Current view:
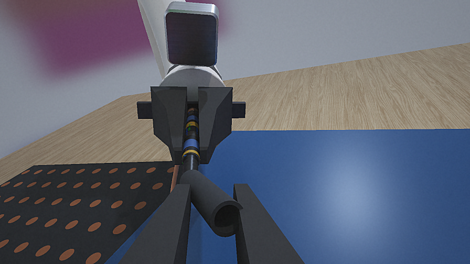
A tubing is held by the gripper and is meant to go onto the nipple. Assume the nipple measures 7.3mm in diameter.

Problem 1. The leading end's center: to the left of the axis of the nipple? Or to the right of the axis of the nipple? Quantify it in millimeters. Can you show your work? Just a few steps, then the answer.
Leading end at [191, 181], nipple at [190, 176]
Gap along the axis ≈ 9.1 mm
Pushed straight on, it lands at [191, 171]
Its miss has a component of 1.5 px to the right
Scale that way ≈ 2.28 px/mm
Offset = 1.5 / 2.28 = 0.7 mm
=> Right, 0.7 mm
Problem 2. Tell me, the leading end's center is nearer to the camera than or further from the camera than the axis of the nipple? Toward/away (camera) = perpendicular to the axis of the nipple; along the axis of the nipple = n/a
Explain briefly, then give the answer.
Leading end at [191, 181], nipple at [190, 176]
Gap along the axis ≈ 9.1 mm
Pushed straight on, it lands at [191, 171]
Its miss has a component of 5.2 px nearer to the camera
Scale that way ≈ 2.02 px/mm
Offset = 5.2 / 2.02 = 2.6 mm
=> Nearer
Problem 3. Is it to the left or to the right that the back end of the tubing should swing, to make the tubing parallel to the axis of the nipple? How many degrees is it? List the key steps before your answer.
Leading end at [191, 181]
30 mm back along its center line: [214, 205]
If it were straight, that would be at [190, 230]
The difference has a component of 23.8 px to the right
At about 3.3 px/mm, that's 23.8 / 3.3 = 7.2 mm
Its back end leans asin(7.2 / 30) = 14° that way, so its leading end points to the left
=> Left, 14 degrees
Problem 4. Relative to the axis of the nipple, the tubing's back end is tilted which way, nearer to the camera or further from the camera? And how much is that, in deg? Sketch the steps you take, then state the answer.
Leading end at [191, 181]
30 mm back along its center line: [214, 205]
If it were straight, that would be at [190, 230]
The difference has a component of 21.1 px nearer to the camera
At about 2.76 px/mm, that's 21.1 / 2.76 = 7.6 mm
Its back end leans asin(7.6 / 30) = 15° that way, so its leading end points further from the camera
=> Nearer, 15 degrees
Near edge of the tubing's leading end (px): [191, 169]
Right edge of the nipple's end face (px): [196, 176]
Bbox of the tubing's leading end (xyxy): [179, 169, 203, 193]
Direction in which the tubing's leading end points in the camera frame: [-0.39, -0.07, 0.92]
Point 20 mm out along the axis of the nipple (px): [189, 202]
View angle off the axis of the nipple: 28 degrees
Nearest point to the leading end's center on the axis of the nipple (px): [189, 186]
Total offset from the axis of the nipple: 2.7 mm
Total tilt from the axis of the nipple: 20 degrees
